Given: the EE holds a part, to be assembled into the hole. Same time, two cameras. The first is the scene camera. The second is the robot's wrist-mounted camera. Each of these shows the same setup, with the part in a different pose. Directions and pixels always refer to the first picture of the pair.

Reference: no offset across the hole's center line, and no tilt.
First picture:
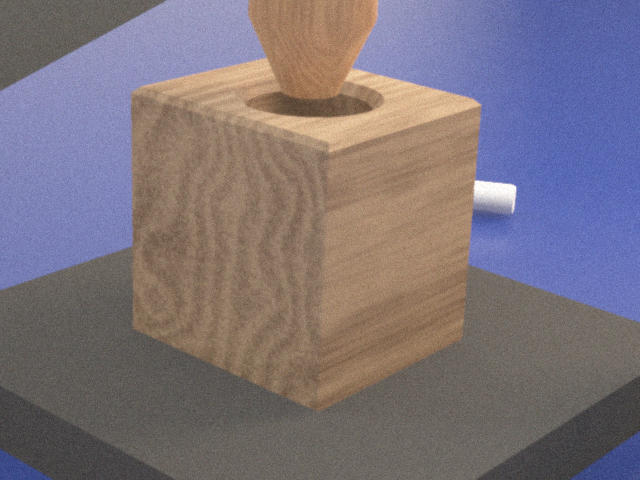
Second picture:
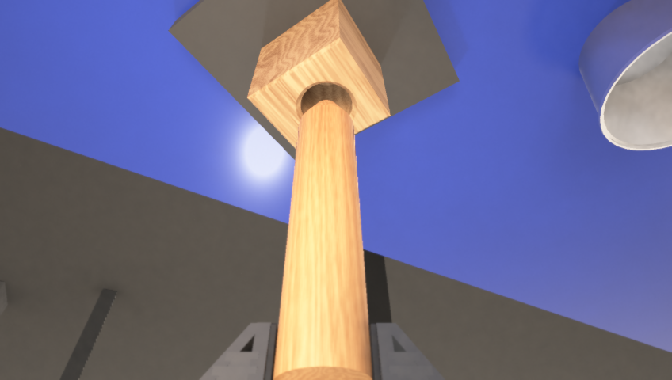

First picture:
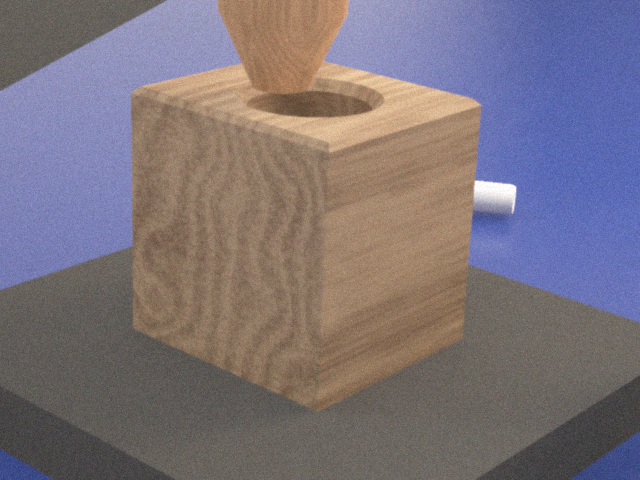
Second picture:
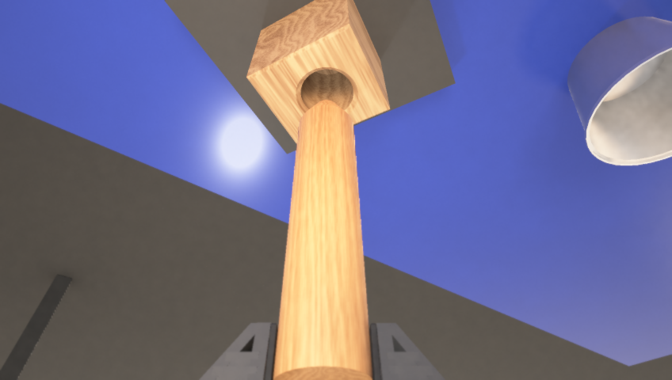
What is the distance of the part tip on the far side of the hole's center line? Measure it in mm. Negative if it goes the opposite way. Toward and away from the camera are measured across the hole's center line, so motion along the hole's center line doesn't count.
-2
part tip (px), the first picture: [280, 86]

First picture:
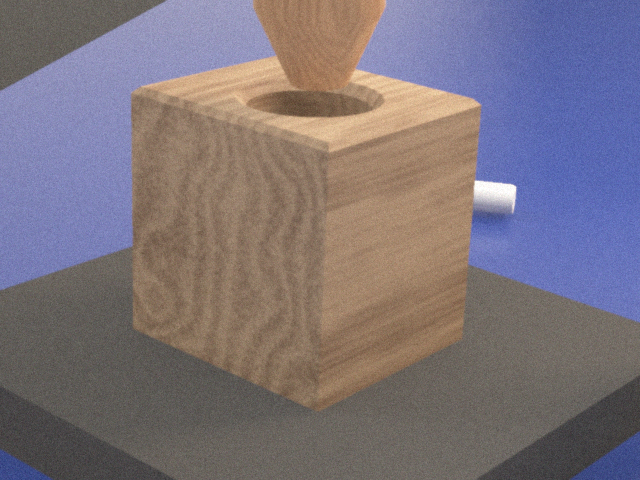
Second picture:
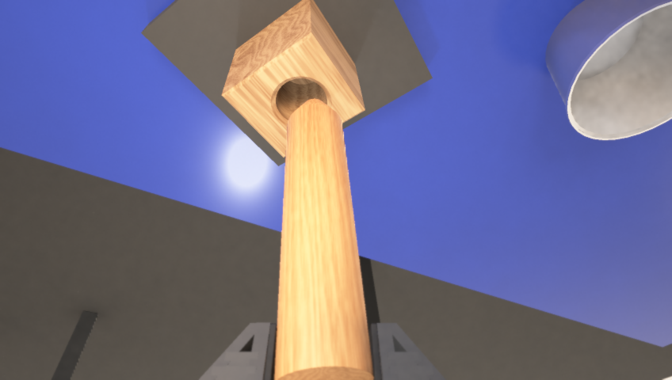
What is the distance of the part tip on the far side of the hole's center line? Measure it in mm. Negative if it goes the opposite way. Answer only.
-5
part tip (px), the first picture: [318, 83]

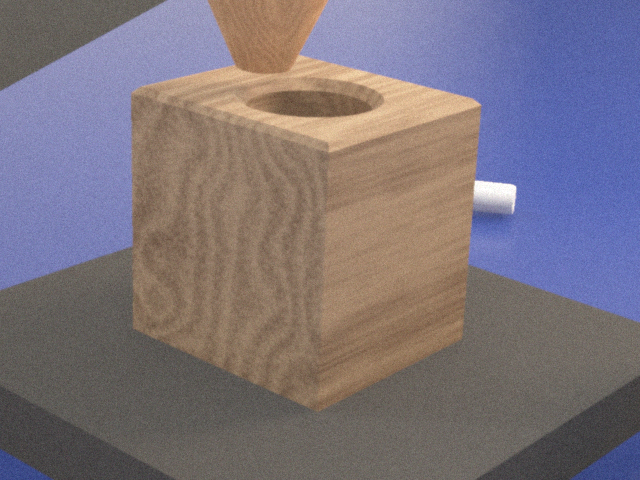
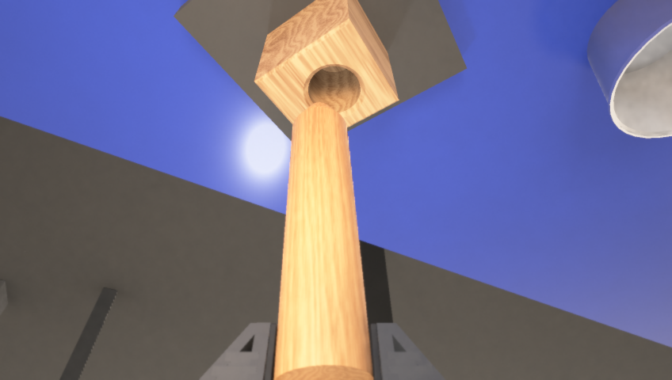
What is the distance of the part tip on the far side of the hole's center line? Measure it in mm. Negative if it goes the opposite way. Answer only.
5
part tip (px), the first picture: [263, 66]

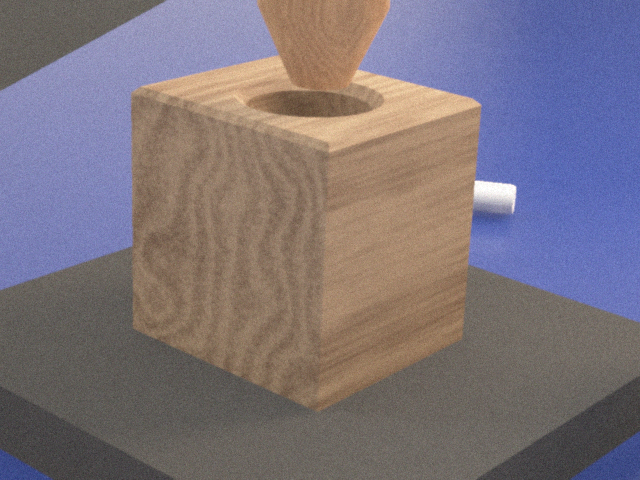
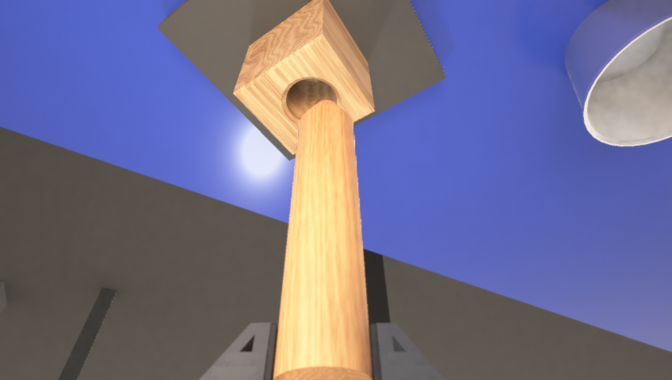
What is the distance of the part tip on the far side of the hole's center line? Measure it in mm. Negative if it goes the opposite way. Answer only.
-6
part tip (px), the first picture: [320, 82]

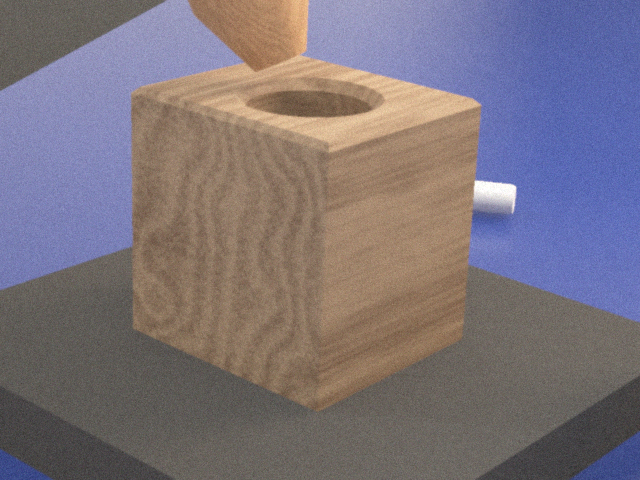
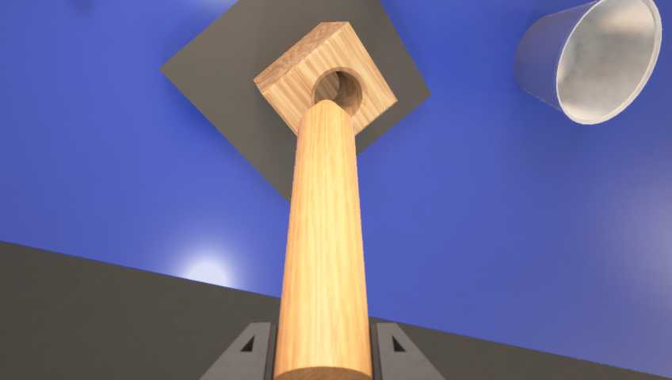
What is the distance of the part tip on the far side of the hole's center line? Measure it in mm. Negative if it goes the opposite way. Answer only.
7
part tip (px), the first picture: [280, 61]
